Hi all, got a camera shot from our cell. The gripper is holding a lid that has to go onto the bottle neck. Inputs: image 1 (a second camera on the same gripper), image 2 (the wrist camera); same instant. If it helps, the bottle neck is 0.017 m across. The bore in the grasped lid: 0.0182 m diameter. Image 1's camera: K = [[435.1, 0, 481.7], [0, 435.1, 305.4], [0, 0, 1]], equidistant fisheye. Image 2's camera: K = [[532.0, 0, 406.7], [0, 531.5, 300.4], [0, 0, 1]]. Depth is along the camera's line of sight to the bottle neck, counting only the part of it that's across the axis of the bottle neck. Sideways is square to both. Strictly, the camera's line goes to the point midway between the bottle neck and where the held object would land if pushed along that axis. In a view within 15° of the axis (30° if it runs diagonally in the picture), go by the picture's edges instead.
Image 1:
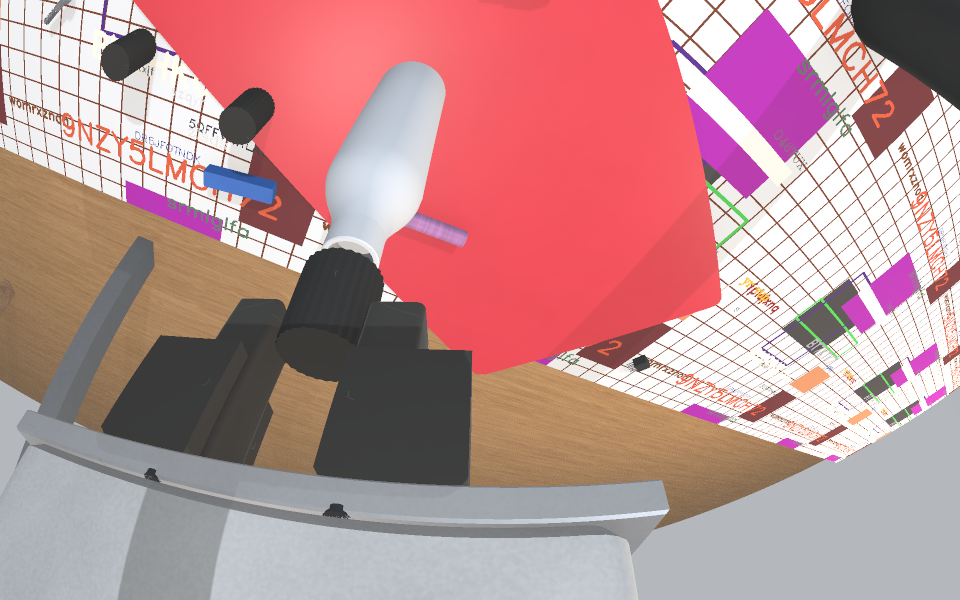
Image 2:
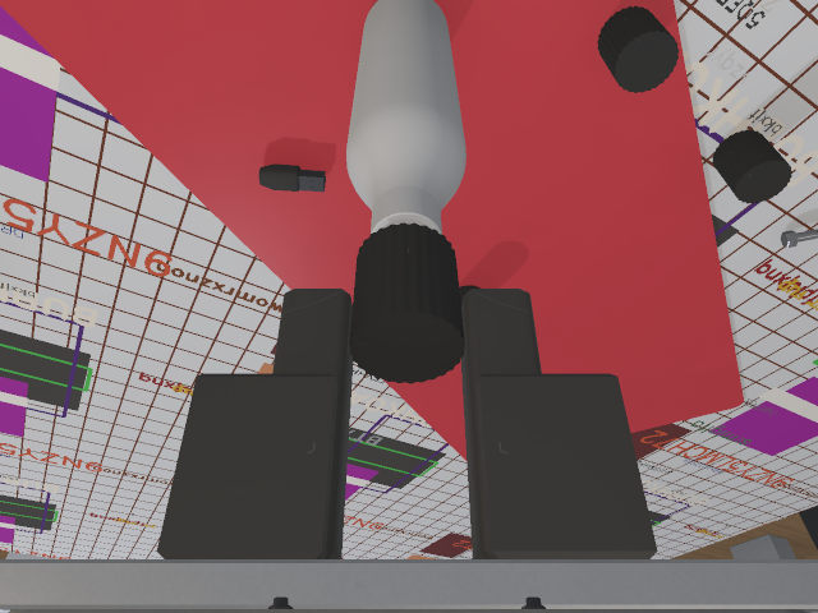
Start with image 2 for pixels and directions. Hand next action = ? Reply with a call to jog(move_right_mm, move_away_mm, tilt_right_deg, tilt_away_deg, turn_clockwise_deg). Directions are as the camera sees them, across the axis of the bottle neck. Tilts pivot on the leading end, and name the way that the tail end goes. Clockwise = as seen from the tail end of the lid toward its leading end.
jog(0.0, 0.1, 0, 0, 0)
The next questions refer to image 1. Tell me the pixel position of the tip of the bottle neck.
(349, 260)
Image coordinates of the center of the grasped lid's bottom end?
(343, 278)
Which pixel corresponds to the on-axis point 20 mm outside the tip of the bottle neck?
(332, 315)
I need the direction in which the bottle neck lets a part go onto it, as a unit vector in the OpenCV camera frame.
[0.01, -0.76, 0.66]
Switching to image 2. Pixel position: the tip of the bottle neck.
(406, 242)
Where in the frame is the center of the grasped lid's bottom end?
(406, 262)
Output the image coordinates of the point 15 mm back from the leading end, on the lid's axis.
(407, 311)
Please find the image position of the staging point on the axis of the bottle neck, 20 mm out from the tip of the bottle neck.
(406, 304)
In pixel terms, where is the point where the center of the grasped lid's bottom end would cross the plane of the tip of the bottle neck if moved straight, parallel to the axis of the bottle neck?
(406, 241)
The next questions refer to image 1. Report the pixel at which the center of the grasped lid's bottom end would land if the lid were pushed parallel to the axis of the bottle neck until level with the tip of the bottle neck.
(349, 260)
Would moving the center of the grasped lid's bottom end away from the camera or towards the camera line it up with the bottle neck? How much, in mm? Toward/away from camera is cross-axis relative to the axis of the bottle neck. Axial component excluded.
0.1 mm towards
